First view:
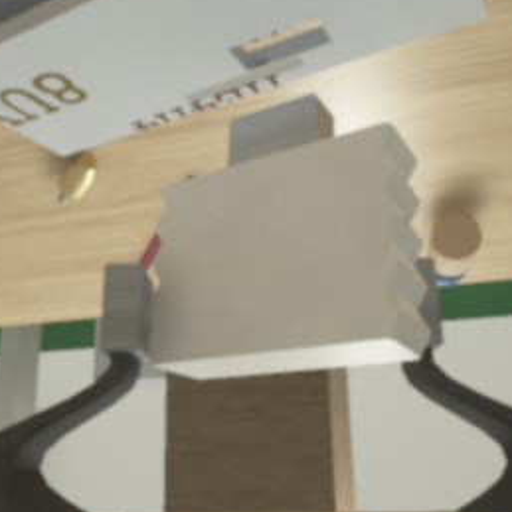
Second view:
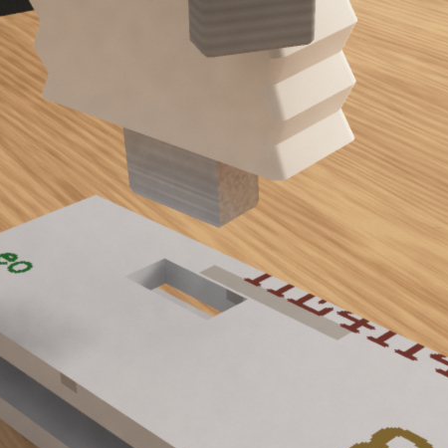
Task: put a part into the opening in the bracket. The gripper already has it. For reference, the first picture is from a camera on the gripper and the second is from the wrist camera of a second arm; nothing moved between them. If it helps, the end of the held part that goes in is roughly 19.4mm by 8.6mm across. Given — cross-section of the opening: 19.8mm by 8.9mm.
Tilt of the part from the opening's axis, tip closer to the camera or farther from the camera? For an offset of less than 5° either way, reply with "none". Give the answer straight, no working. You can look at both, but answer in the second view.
none
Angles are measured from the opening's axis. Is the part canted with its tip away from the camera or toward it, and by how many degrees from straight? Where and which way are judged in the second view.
Tip away from the camera, 3.2°
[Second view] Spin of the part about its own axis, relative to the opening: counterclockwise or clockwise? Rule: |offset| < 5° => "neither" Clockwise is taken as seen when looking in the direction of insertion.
neither
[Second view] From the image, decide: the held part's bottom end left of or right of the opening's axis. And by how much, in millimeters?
1.8 mm right
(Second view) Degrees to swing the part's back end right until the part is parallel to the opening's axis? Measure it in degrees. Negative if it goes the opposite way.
2.5
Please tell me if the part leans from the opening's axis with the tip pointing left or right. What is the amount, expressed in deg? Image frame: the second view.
2.5° right
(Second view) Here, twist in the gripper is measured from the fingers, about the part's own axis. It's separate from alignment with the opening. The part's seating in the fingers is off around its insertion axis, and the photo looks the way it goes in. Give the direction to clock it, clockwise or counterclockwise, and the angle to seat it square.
clockwise, 30.4°
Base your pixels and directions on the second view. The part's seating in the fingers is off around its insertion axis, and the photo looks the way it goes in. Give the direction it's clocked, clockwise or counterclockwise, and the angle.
counterclockwise, 30.4°
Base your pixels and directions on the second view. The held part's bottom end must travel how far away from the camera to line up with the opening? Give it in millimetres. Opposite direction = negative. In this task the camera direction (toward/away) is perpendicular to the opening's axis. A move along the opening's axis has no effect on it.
-0.3
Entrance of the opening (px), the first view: (279, 45)
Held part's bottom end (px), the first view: (281, 116)
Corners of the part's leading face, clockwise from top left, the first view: (232, 119), (314, 91), (332, 113), (252, 138)
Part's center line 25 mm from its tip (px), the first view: (280, 230)
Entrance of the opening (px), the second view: (184, 287)
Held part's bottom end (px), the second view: (193, 199)
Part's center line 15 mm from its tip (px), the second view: (186, 107)
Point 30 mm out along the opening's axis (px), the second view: (178, 109)
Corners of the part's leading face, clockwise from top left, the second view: (133, 192), (169, 173), (255, 206), (219, 227)
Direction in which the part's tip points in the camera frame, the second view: [0.09, 0.80, 0.59]
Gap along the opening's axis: 15.4 mm
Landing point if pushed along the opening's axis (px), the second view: (195, 286)
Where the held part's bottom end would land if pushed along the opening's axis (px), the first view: (278, 51)
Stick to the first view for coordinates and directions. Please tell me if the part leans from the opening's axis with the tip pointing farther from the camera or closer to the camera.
Farther
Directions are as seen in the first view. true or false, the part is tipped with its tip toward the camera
false
